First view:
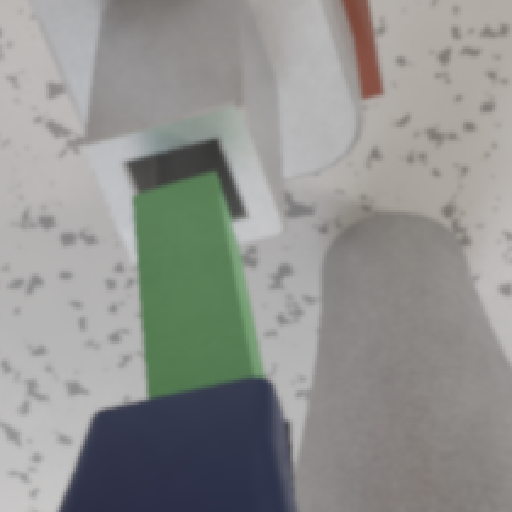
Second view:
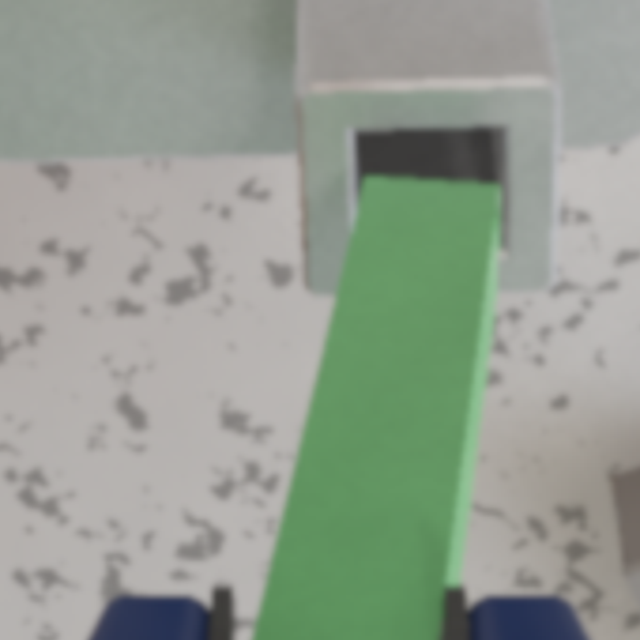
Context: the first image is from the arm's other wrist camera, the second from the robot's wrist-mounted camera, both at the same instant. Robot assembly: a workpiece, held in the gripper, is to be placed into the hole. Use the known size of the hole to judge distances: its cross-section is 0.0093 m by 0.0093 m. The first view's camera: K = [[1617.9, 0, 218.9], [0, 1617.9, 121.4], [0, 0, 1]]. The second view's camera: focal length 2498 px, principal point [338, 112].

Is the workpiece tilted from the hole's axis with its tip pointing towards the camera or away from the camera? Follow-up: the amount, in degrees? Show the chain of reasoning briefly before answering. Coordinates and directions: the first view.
Tip at [185, 220]
20 mm back along its center line: [201, 331]
If it were straight, that would be at [181, 361]
The difference has a component of 27.9 px towards the camera
At about 9.29 px/mm, that's 27.9 / 9.29 = 3.0 mm
Its back end leans asin(3.0 / 20) = 9° that way, so its tip points away from the camera
Answer: Away, 9°
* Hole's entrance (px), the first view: [186, 190]
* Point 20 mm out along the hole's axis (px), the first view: [182, 322]
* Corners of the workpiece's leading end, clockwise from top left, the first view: [131, 195], [215, 171], [238, 244], [156, 268]
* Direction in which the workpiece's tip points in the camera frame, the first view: [-0.08, -0.40, 0.91]
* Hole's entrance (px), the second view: [429, 194]
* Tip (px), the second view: [430, 240]
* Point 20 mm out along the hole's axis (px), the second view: [440, 397]
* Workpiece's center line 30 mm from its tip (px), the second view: [378, 526]
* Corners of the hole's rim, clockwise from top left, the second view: [353, 133], [504, 129], [503, 253], [356, 256]
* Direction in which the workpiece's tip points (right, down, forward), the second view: [0.12, -0.43, 0.90]
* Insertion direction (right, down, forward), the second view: [0.00, -0.54, 0.84]
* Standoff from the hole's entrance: 5.1 mm
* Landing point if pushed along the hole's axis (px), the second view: [428, 193]
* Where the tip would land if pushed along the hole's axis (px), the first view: [186, 189]
